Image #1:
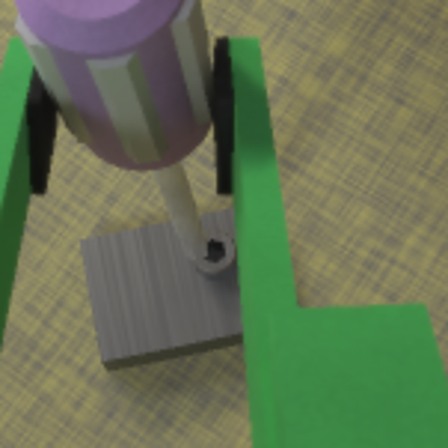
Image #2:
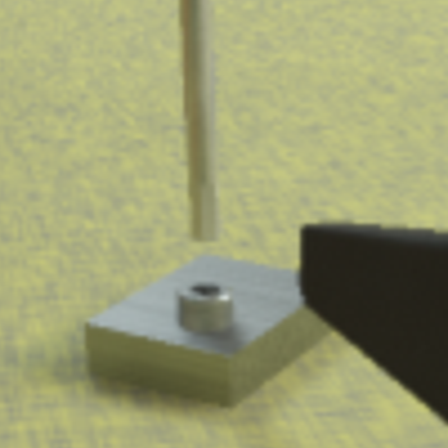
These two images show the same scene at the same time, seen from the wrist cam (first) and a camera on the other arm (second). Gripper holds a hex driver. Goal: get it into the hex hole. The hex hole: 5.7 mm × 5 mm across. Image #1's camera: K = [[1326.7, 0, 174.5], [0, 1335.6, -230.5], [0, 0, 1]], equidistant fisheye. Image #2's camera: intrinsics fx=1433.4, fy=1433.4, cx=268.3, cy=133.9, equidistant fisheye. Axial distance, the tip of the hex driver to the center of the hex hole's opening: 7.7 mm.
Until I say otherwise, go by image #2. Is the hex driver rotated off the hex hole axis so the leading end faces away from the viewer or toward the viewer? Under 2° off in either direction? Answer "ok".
toward

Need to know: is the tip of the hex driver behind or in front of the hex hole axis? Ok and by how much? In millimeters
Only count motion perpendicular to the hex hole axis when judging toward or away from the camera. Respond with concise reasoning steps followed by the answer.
Image #2: leading end at x=206, y=238, hex hole at x=204, y=289
Image #1: leading end at x=197, y=250, hex hole at x=213, y=251
Let g be the gap along the axis, d the offset away from image #2's camera, and s the offset to the right in image #2
s ≈ 0.4 mm
In image #2 it looks 8.6 mm out along the axis: 0.93 g + 0.37 d = 8.6
In image #1 it looks -3.4 mm across the axis (right is positive): -0.83 d - 0.56 s = -3.4
Solving: g = 7.7 mm, d = 3.8 mm
=> behind, 3.8 mm

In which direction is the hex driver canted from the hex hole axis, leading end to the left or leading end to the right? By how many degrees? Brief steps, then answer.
Leading end at x=206, y=238
30 mm back along its center line: x=198, y=63
If it were straight, that would be at x=203, y=65
The difference has a component of 4.9 px to the left
At about 6.09 px/mm, that's 4.9 / 6.09 = 0.8 mm
Its tail end leans asin(0.8 / 30) = 2° that way, so its leading end points to the right
=> right, 2°

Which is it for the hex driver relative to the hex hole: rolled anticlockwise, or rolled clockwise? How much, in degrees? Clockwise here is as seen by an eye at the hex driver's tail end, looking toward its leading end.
Unclear from this view: somewhere between 32° clockwise and 2° clockwise. A closer look or another angle would help.

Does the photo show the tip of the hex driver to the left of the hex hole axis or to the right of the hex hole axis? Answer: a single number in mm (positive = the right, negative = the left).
0.4
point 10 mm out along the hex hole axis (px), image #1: x=211, y=236
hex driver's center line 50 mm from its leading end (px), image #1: x=170, y=176
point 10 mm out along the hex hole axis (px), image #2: x=203, y=233
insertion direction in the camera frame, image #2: [0.01, 0.96, 0.27]
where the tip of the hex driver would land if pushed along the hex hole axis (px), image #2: x=207, y=281
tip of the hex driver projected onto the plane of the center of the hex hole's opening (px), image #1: x=199, y=261

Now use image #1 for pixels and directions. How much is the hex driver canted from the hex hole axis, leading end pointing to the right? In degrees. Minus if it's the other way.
2

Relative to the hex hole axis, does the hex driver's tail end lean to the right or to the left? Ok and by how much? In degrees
left, 2°
